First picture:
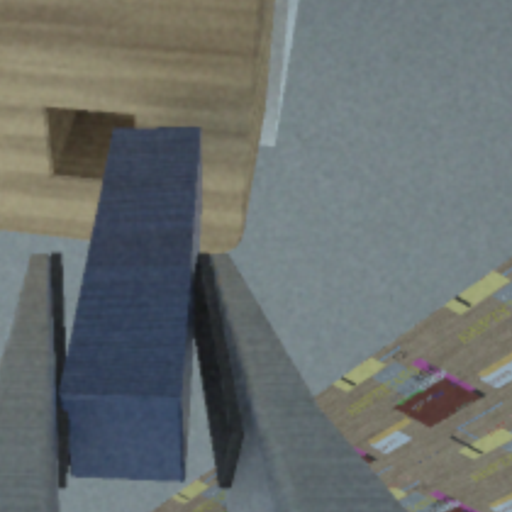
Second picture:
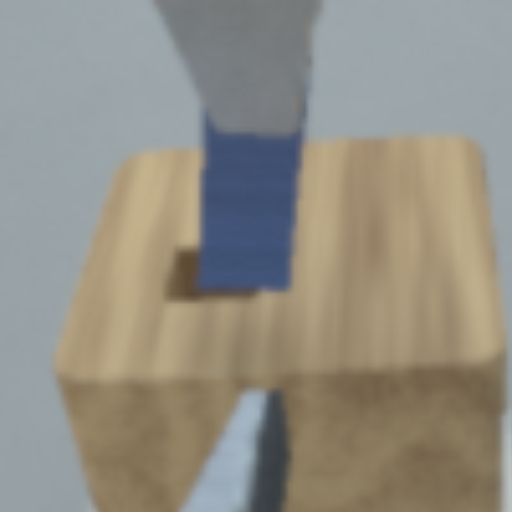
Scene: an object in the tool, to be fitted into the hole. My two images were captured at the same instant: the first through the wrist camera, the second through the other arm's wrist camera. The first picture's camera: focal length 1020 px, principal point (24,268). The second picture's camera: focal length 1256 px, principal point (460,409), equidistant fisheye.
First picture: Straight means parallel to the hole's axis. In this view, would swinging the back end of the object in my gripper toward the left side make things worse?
No
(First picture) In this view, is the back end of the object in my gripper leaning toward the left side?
No
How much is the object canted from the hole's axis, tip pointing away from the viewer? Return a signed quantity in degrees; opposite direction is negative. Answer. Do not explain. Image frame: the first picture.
11
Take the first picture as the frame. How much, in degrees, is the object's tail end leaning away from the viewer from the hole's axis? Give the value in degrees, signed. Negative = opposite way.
-11
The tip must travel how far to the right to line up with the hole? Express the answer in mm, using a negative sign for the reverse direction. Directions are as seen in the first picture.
-12
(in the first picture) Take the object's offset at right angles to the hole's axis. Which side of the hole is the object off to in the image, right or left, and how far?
Right, 12 mm
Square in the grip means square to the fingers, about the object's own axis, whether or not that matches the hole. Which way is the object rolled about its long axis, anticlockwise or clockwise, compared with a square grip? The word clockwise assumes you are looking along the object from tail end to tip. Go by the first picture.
anticlockwise
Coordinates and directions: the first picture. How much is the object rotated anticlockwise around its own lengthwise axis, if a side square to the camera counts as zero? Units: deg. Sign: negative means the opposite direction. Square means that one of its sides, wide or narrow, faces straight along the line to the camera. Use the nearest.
9
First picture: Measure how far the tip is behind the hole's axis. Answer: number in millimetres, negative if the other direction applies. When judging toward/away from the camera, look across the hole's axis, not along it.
-11
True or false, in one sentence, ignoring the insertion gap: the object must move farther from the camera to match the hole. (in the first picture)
True, it must move farther from the camera.
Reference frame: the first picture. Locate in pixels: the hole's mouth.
(91,147)
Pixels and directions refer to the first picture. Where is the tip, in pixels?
(158,163)
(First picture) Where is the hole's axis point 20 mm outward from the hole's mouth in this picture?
(65,224)
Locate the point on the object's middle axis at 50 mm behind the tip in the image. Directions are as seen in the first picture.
(131,373)
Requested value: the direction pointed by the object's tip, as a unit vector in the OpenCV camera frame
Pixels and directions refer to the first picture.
[0.17, -0.60, 0.78]
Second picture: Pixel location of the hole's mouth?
(216,270)
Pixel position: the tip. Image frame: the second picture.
(245,261)
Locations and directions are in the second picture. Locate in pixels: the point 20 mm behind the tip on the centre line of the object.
(251,155)
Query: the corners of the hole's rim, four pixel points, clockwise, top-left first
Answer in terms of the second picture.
(176,247), (265,242), (258,295), (164,300)
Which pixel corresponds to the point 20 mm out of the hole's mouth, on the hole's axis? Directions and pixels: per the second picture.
(200,167)
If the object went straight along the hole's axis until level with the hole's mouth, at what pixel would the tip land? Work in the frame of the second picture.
(253,319)
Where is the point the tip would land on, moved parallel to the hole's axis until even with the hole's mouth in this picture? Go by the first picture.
(170,121)
